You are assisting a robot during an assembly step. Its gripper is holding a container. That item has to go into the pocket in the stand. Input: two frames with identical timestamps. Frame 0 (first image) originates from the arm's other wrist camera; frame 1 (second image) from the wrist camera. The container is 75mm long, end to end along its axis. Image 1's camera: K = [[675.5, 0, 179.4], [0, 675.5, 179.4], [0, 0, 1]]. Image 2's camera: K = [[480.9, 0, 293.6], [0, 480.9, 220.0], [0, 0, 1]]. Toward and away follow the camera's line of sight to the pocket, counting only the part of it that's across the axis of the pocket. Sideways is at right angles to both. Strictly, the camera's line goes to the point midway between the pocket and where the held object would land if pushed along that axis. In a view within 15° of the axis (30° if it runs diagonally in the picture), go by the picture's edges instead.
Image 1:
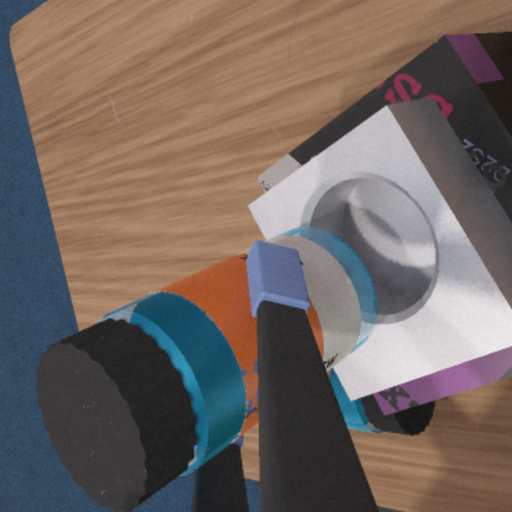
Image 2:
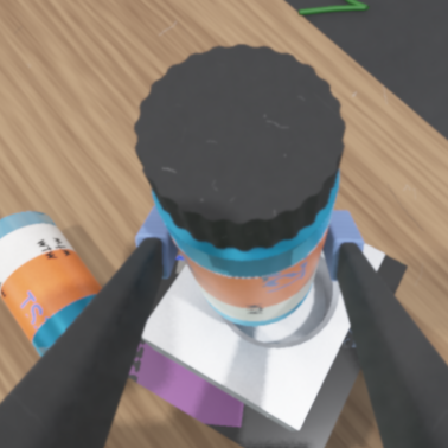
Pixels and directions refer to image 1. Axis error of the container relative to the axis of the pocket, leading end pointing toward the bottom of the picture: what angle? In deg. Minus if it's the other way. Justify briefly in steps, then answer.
Leading end at [321, 288]
50 mm back along its center line: [183, 369]
If it were straight, that would be at [181, 355]
The difference has a component of 13.8 px toward the bottom of the picture
At about 5.05 px/mm, that's 13.8 / 5.05 = 2.7 mm
Its tail end leans asin(2.7 / 50) = 3° that way, so its leading end points toward the top of the picture
Final answer: -3
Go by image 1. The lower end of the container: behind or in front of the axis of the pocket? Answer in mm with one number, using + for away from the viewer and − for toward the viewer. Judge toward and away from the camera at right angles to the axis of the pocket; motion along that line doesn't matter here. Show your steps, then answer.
Image 1: leading end at [321, 288], pocket at [363, 248]
Image 2: leading end at [256, 270], pocket at [277, 284]
Let g be the gap along the axis, d the offset away from image 1's camera, and s the offset downward in image 1
s ≈ 4.6 mm
In image 1 it looks 13.9 mm out along the axis: 0.57 g + 0.82 d - 0.02 s = 13.9
In image 2 it looks -6.7 mm across the axis (right is positive): -0.93 d - 0.37 s = -6.7
Solving: g = 16.8 mm, d = 5.4 mm
Final answer: 5.4
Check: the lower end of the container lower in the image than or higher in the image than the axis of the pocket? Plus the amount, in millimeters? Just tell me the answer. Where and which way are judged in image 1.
lower, 4.6 mm
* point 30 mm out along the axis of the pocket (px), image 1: [296, 278]
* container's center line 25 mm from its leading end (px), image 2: [253, 240]
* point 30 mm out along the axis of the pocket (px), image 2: [283, 251]
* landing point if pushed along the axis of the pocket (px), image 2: [256, 287]
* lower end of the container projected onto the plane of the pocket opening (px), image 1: [356, 271]
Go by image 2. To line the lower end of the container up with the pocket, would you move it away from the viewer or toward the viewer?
away
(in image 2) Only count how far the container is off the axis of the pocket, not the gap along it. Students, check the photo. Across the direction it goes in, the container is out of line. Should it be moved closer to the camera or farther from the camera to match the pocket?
Farther
